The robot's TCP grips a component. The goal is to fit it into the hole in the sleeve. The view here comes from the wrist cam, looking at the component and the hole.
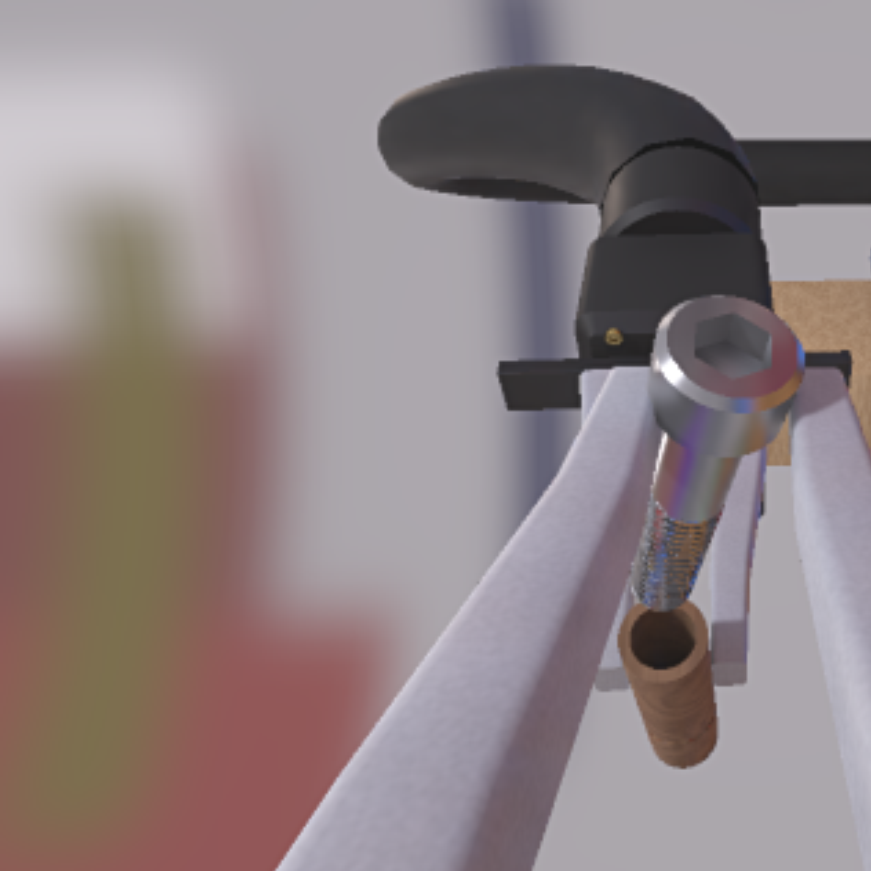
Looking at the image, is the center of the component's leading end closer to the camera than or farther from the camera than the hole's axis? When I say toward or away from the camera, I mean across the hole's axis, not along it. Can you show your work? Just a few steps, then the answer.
Tip at x=661, y=582, hole at x=663, y=636
Gap along the axis ≈ 12.1 mm
Pushed straight in, it lands at x=666, y=609
Its miss has a component of 25.9 px farther from the camera
Scale that way ≈ 4.88 px/mm
Offset = 25.9 / 4.88 = 5.3 mm
=> farther
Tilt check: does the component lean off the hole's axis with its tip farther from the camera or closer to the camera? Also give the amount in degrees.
3° farther
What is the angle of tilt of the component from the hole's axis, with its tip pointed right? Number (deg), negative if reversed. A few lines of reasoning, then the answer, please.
Tip at x=661, y=582
50 mm back along its center line: x=708, y=427
If it were straight, that would be at x=629, y=422
The difference has a component of 75.5 px right
At about 7.36 px/mm, that's 75.5 / 7.36 = 10.3 mm
Its back end leans asin(10.3 / 50) = 12° that way, so its tip points left
=> -12
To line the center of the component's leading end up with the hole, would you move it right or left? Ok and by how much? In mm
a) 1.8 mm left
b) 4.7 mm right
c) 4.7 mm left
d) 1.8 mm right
a
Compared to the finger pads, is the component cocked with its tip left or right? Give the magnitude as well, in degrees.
12° left
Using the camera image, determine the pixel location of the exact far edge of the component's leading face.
x=655, y=554
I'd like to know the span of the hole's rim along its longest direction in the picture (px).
68
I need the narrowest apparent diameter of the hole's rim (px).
63
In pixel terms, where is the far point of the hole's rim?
x=656, y=606
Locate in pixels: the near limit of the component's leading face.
x=667, y=611
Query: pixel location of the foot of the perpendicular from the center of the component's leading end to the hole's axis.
x=657, y=611
